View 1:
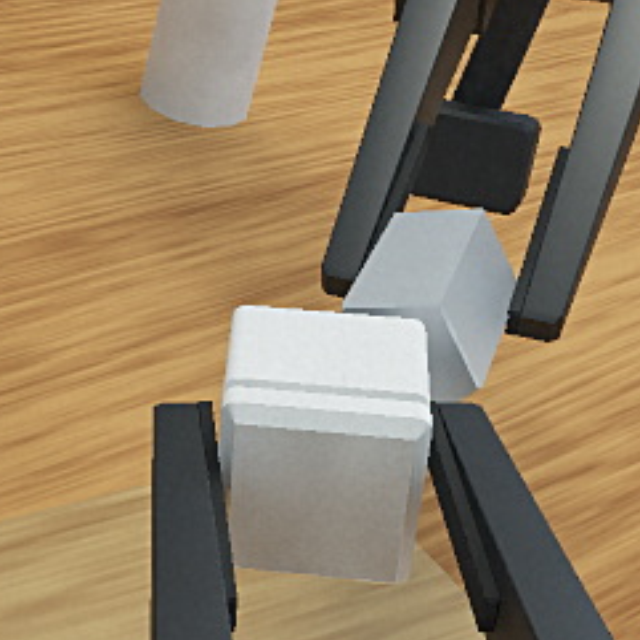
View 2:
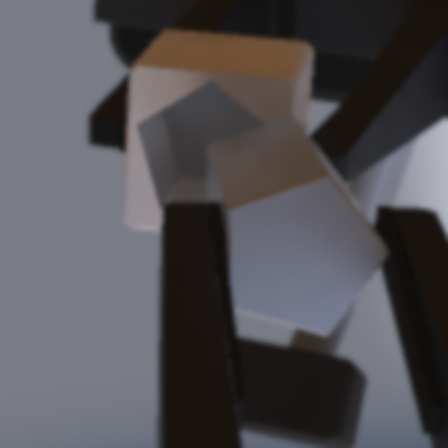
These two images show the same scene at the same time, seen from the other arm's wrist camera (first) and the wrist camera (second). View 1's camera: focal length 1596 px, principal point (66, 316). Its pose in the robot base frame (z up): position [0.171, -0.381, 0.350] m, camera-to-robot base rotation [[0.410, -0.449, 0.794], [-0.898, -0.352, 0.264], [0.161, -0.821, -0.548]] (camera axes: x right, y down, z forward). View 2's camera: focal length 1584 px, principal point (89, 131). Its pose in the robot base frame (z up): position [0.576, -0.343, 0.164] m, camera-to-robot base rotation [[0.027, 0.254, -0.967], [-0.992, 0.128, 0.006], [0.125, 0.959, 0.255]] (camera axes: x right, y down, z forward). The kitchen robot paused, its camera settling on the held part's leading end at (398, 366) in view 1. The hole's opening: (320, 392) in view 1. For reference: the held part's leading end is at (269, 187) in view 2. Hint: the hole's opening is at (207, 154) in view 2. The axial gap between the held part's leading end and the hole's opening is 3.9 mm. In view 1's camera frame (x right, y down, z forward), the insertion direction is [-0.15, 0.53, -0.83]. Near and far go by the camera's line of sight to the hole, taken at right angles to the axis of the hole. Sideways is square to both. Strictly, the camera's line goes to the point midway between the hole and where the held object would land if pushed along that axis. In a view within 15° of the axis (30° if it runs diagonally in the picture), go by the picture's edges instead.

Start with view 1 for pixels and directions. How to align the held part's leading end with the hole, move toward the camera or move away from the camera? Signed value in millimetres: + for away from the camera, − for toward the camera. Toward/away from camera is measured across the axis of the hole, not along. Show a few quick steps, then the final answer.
Tip at (398, 366), hole at (320, 392)
Gap along the axis ≈ 3.9 mm
Pushed straight in, it lands at (398, 382)
Its miss has a component of 10.6 px toward the camera
Scale that way ≈ 6.17 px/mm
Offset = 10.6 / 6.17 = 1.7 mm
Answer: 1.7
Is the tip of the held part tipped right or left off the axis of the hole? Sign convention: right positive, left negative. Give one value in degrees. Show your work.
Tip at (398, 366)
30 mm back along its center line: (440, 276)
If it were straight, that would be at (394, 254)
The difference has a component of 47.0 px right
At about 6.82 px/mm, that's 47.0 / 6.82 = 6.9 mm
Its tail end leans asin(6.9 / 30) = 13° that way, so its tip points left
Answer: -13
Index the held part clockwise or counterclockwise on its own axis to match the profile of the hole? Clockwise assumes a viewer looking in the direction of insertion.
Counterclockwise
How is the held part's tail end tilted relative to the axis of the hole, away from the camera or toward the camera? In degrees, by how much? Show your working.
Tip at (398, 366)
30 mm back along its center line: (440, 276)
If it were straight, that would be at (394, 254)
The difference has a component of 18.8 px away from the camera
At about 5.75 px/mm, that's 18.8 / 5.75 = 3.3 mm
Its tail end leans asin(3.3 / 30) = 6° that way, so its tip points toward the camera
Answer: Away, 6 deg
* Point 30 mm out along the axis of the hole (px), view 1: (324, 278)
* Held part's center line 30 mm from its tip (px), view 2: (296, 247)
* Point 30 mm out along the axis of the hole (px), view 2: (168, 223)
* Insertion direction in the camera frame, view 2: [0.24, -0.28, 0.93]
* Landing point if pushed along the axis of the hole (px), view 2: (273, 179)
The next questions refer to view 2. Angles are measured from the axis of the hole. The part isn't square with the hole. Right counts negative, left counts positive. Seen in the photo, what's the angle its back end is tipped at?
-11°
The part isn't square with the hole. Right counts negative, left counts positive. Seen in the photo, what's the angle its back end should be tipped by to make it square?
11°
